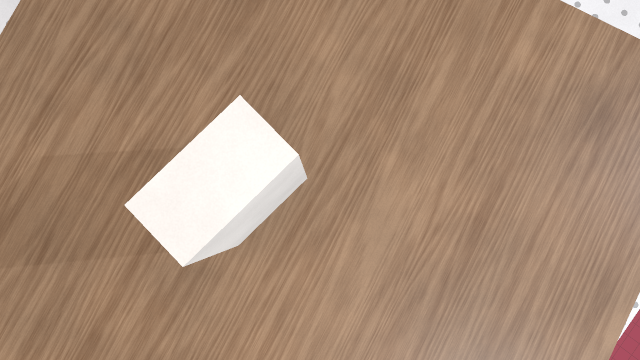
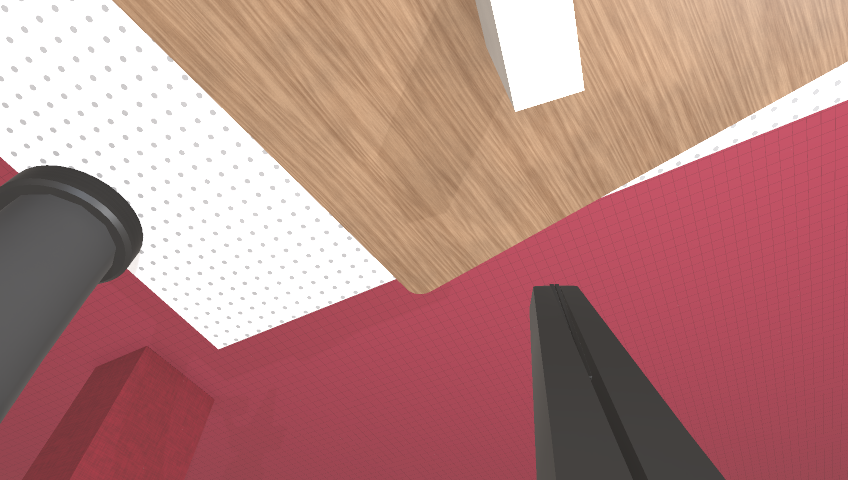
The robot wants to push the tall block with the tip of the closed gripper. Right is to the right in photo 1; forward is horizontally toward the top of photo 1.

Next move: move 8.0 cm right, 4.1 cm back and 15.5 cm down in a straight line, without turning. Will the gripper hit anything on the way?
No.
